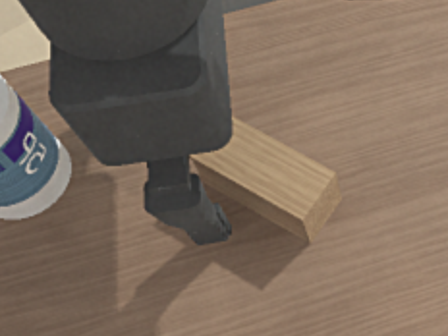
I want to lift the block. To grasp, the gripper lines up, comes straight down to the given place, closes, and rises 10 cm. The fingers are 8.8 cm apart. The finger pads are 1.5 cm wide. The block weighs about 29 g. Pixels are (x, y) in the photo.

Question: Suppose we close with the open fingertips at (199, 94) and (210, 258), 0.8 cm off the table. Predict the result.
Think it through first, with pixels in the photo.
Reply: Way in: clear.
The fingers overlap it by 2.2 cm from their tips.
They meet a corner or a slope.
That's too steep for friction to hold.
Answer: It slips out as the fingers close.
